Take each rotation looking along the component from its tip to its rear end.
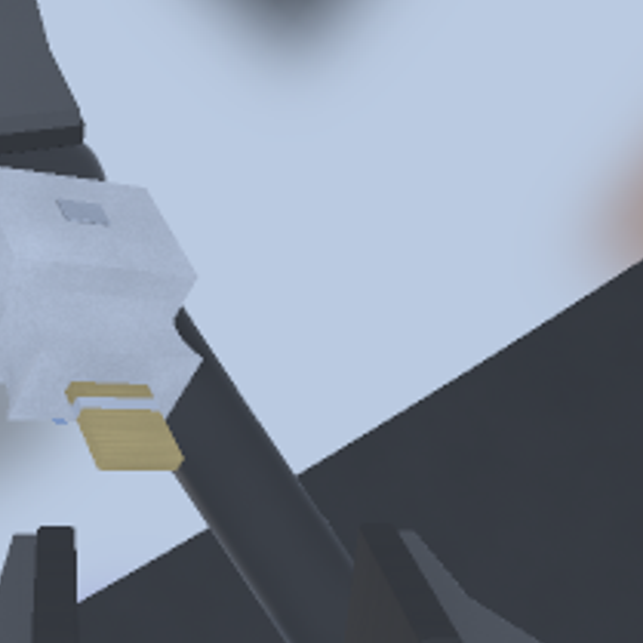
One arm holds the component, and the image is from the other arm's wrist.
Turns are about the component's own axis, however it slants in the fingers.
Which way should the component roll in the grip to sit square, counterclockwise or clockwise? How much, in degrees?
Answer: Counterclockwise, 17.5°
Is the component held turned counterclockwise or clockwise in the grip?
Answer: Clockwise
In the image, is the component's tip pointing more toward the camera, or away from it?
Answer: Toward
